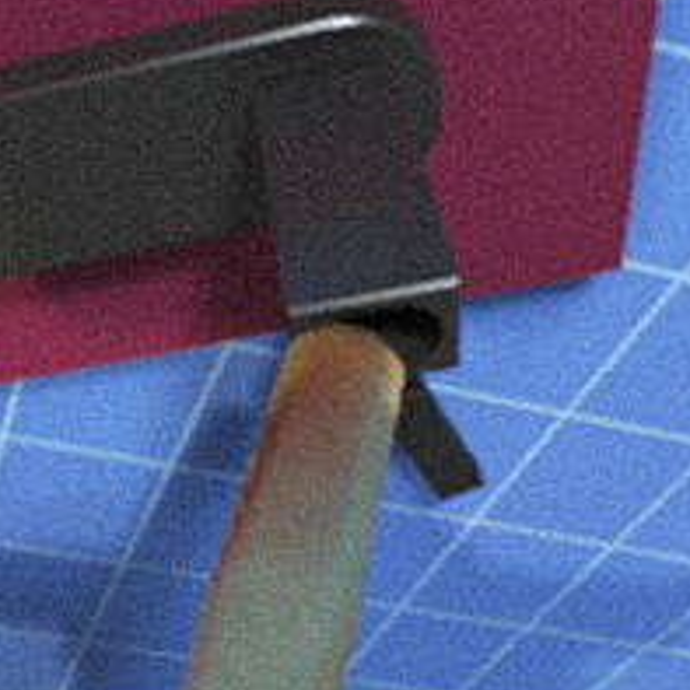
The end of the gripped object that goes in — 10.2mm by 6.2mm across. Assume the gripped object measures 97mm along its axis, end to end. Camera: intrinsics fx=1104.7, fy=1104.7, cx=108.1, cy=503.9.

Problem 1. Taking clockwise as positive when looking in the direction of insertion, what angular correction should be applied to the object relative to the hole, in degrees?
-18°

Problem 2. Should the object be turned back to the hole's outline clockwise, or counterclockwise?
counterclockwise

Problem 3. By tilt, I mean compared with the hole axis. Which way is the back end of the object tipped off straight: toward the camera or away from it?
The back end is tipped toward the camera.

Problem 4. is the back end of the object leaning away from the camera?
no

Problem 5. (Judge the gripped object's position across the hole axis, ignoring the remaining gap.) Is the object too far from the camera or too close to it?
Too close to the camera, by 2.6 mm.

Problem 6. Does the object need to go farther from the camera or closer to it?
Farther from the camera, by 2.6 mm.

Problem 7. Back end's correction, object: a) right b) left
a

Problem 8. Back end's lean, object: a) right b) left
b

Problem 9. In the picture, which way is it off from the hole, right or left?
left

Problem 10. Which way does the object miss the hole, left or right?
left

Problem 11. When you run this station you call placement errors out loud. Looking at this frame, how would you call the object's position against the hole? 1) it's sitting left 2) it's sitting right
1
